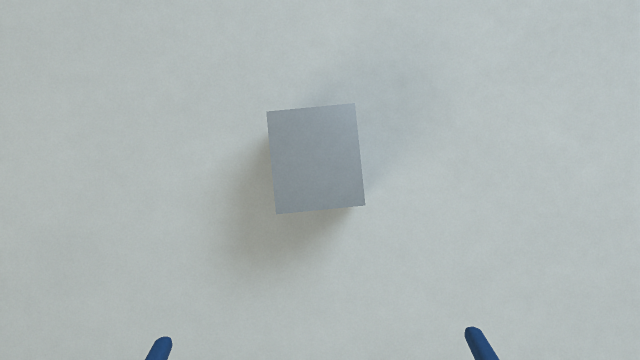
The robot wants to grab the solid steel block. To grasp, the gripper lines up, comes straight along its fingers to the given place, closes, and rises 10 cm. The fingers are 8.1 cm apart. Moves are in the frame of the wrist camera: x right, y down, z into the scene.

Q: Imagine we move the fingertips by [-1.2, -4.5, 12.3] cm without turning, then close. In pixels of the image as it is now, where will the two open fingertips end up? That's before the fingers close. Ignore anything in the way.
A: [226, 179] and [370, 175]

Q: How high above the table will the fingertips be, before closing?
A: 2.7 cm

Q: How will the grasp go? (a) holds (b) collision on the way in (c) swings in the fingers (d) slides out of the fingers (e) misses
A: a

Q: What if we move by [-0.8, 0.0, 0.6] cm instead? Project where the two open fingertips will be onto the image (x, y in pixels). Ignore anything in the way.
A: [150, 334] and [430, 325]

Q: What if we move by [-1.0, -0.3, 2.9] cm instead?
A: [171, 300] and [407, 293]

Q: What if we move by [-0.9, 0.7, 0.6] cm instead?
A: [149, 356] and [427, 347]

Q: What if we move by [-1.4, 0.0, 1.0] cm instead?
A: [137, 329] and [407, 320]

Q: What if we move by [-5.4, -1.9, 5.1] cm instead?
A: [78, 244] and [284, 238]

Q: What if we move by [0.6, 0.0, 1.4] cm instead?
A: [207, 324] and [468, 316]
